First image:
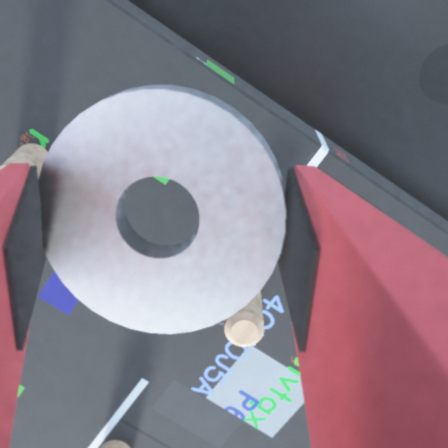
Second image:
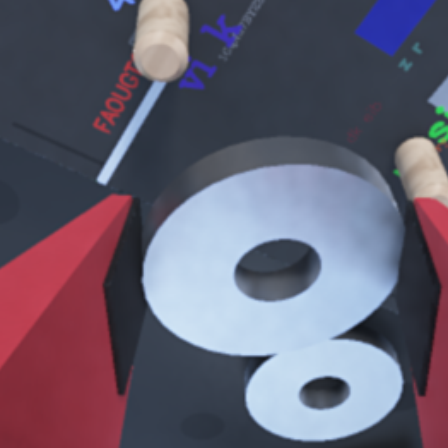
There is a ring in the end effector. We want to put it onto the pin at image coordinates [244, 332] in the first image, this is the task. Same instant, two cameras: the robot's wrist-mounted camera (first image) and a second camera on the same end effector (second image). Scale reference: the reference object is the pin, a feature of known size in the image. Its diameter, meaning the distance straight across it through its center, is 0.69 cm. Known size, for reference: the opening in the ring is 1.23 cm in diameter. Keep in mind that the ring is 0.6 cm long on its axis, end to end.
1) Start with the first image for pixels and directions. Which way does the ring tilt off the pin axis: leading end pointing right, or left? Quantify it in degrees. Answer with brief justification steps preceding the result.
Leading end at (164, 206)
10 mm back along its center line: (152, 226)
If it were straight, that would be at (158, 231)
The difference has a component of 6.4 px left
At about 7.21 px/mm, that's 6.4 / 7.21 = 0.9 mm
Its tail end leans asin(0.9 / 10) = 5° that way, so its leading end points right
=> Right, 5 degrees
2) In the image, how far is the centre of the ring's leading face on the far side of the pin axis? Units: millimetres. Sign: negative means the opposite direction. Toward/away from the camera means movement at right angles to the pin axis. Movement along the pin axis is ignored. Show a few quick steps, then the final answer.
The first image: leading end at (164, 206), pin at (244, 332)
The second image: leading end at (270, 241), pin at (160, 61)
Let g be the gap along the axis, d the offset away from the first image's camera, and s the offset to the right in the first image
s ≈ -14.1 mm
In the first image it looks -19.2 mm out along the axis: 0.5 g + 0.86 d + 0.1 s = -19.2
In the second image it looks 22.9 mm out along the axis: 0.45 g - 0.89 d + 0.11 s = 22.9
Solving: g = 6.2 mm, d = -24.3 mm
=> -24.3
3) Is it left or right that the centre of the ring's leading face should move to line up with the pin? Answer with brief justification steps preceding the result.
Leading end at (164, 206), pin at (244, 332)
Gap along the axis ≈ 6.4 mm
Pushed straight on, it lands at (167, 193)
Its miss has a component of 85.3 px left
Scale that way ≈ 6.04 px/mm
Offset = 85.3 / 6.04 = 14.1 mm
=> Right
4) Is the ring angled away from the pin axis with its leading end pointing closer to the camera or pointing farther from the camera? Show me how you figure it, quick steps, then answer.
Leading end at (164, 206)
10 mm back along its center line: (152, 226)
If it were straight, that would be at (158, 231)
The difference has a component of 4.5 px closer to the camera
At about 6.71 px/mm, that's 4.5 / 6.71 = 0.7 mm
Its tail end leans asin(0.7 / 10) = 4° that way, so its leading end points farther from the camera
=> Farther
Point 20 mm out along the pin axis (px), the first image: (247, 401)
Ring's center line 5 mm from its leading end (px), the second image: (276, 266)
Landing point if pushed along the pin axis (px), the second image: (267, 214)
